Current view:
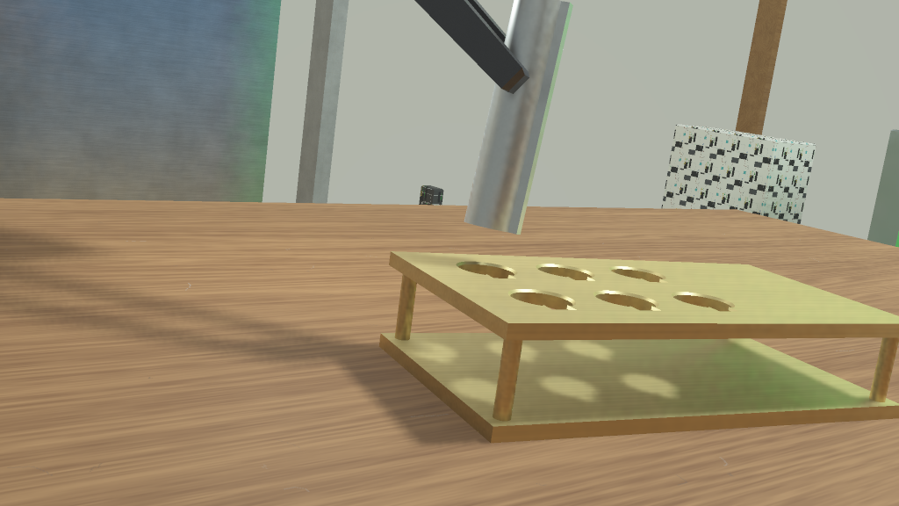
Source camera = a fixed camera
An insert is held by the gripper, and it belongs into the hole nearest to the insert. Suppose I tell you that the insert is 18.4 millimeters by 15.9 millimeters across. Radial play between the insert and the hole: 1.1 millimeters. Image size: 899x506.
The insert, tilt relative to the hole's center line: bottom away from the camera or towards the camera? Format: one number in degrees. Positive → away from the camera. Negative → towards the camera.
-6.7

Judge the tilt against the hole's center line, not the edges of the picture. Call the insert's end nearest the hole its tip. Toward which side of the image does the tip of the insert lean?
Left

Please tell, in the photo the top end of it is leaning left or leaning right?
right

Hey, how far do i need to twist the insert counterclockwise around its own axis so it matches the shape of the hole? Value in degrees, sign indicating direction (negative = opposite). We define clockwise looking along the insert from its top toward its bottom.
-41.8

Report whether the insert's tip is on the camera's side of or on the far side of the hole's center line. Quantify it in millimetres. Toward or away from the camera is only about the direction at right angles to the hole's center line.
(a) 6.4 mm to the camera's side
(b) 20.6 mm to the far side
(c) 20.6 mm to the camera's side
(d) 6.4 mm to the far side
d
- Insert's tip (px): (488,227)
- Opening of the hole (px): (486,268)
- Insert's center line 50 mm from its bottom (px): (523,73)
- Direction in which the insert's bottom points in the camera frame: [-0.22, 0.97, 0.08]
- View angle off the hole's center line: 78.5°
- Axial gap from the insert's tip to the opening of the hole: 12.2 mm
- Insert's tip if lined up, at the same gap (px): (492,231)
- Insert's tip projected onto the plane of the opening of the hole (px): (482,264)
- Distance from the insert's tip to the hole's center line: 6.6 mm
